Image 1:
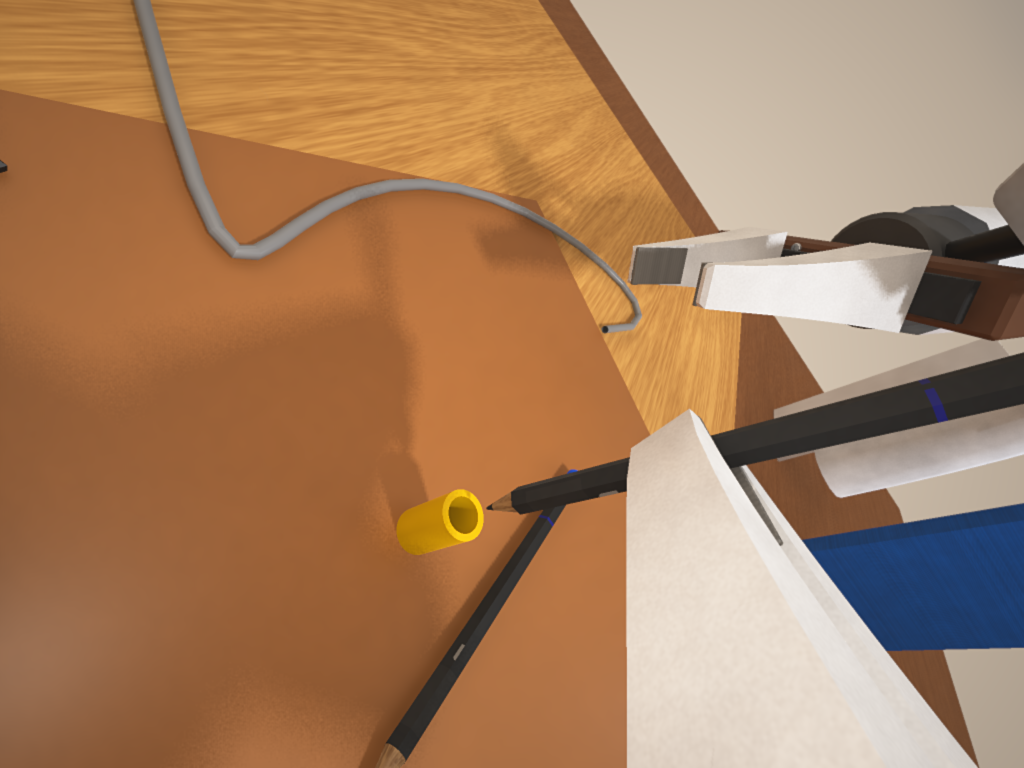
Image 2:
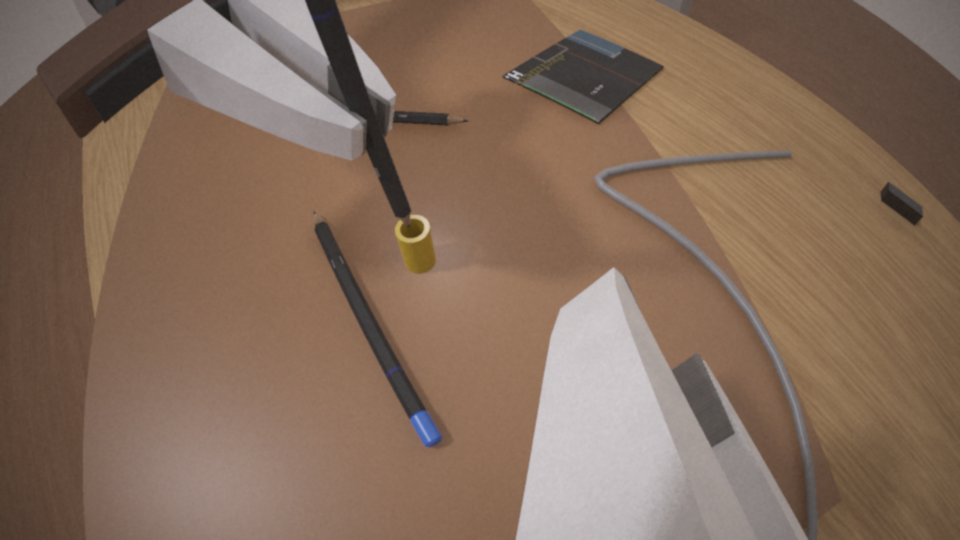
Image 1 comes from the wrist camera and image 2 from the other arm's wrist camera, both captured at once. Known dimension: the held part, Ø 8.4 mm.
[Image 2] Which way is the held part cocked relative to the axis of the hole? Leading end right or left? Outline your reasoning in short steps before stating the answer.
Leading end at [409, 226]
50 mm back along its center line: [379, 153]
If it were straight, that would be at [388, 143]
The difference has a component of 11.0 px left
At about 2.78 px/mm, that's 11.0 / 2.78 = 4.0 mm
Its back end leans asin(4.0 / 50) = 5° that way, so its leading end points right
Answer: right
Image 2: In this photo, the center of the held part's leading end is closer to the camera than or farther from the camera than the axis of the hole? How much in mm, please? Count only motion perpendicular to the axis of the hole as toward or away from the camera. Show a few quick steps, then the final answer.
Image 2: leading end at [409, 226], hole at [412, 228]
Image 1: leading end at [487, 508], hole at [463, 514]
Let g be the gap along the axis, d the offset away from image 2's camera, and s the offset to the right in image 2
s ≈ -1.2 mm
In image 2 it looks 0.9 mm out along the axis: 0.63 g + 0.78 d = 0.9
In image 1 it looks 7.5 mm out along the axis: 0.63 g - 0.76 d - 0.13 s = 7.5
Solving: g = 6.6 mm, d = -4.2 mm
Answer: 4.2 mm closer
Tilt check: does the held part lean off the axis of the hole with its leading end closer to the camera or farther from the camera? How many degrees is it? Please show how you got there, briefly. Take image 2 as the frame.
Leading end at [409, 226]
50 mm back along its center line: [379, 153]
If it were straight, that would be at [388, 143]
The difference has a component of 7.1 px closer to the camera
At about 1.78 px/mm, that's 7.1 / 1.78 = 4.0 mm
Its back end leans asin(4.0 / 50) = 5° that way, so its leading end points farther from the camera
Answer: 5 degrees farther
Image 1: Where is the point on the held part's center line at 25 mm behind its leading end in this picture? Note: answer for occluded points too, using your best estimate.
[550, 492]
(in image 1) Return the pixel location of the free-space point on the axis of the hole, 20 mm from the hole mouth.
[505, 500]
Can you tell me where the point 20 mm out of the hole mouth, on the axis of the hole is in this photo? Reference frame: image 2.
[405, 200]
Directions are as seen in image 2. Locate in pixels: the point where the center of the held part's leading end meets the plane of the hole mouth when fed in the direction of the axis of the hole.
[411, 235]
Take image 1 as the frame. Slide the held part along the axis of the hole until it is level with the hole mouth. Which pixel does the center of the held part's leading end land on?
[473, 512]
